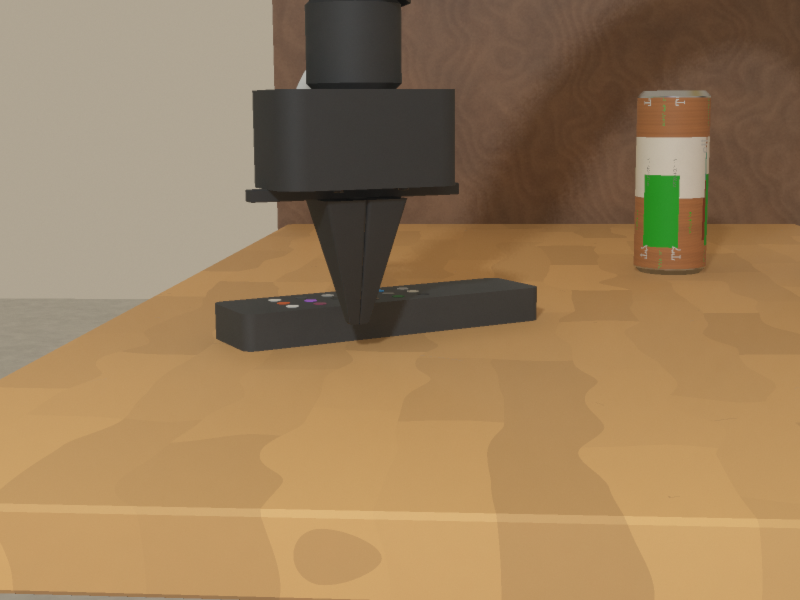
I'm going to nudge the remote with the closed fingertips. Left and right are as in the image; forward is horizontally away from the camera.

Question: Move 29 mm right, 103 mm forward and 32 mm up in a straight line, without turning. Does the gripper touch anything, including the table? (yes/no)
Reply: no
